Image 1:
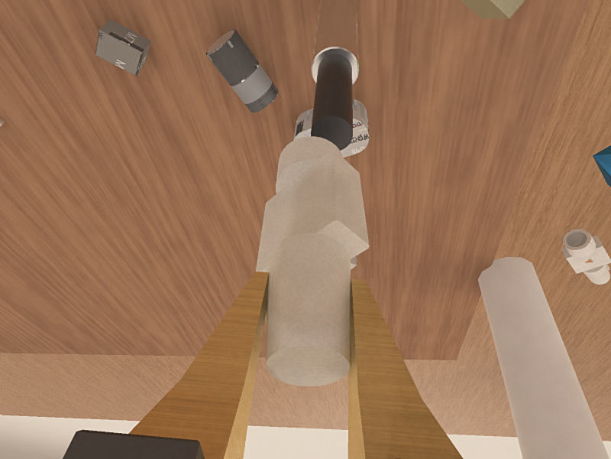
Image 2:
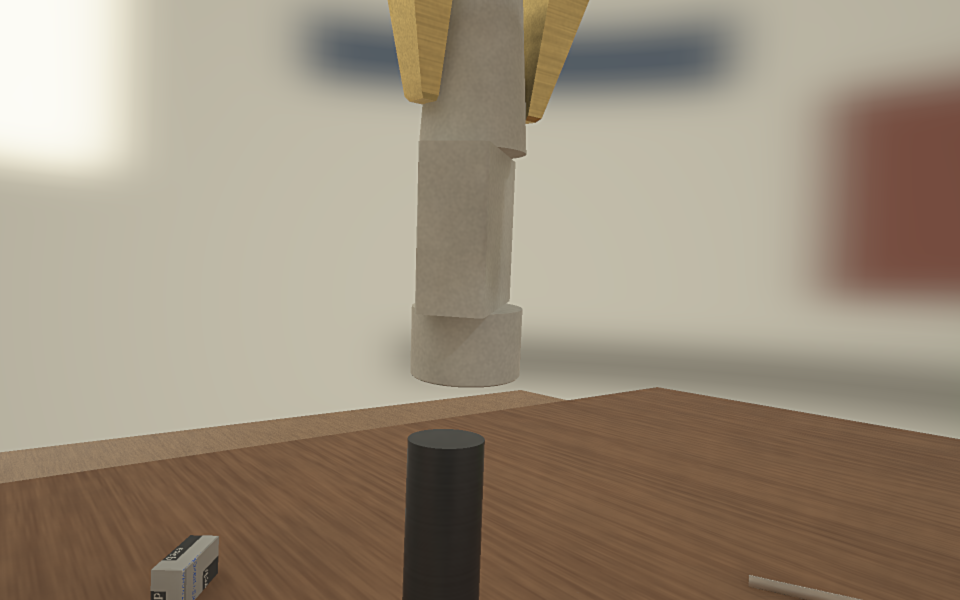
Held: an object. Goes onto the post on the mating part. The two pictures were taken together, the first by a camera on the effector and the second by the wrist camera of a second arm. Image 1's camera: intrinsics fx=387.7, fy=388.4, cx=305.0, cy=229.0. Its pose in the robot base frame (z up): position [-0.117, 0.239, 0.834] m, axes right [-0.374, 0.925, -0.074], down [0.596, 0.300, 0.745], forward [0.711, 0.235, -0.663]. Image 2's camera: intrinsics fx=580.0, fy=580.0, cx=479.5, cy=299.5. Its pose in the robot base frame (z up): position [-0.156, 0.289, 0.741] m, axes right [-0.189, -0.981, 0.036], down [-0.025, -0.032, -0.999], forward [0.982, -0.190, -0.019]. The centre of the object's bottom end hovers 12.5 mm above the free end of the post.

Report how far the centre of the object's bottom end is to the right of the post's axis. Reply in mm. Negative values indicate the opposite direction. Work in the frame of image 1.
-7

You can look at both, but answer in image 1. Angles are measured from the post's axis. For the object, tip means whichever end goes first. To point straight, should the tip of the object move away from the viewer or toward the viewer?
toward

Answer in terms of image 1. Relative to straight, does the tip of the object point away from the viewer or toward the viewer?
away

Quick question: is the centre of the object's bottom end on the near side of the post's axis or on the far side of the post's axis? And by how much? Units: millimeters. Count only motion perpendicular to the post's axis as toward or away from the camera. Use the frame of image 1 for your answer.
far side, 5 mm
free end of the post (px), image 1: x=331, y=135
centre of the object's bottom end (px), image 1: x=311, y=164
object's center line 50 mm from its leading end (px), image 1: x=309, y=268
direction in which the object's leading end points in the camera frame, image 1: [0.02, -0.69, 0.72]
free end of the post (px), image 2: x=446, y=438
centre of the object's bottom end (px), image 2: x=465, y=373
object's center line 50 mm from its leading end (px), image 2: x=472, y=141
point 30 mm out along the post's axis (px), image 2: x=451, y=293
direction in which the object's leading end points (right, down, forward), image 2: [-0.04, 0.99, 0.12]
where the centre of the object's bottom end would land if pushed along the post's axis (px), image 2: x=463, y=429
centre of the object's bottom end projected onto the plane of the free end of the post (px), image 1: x=313, y=144
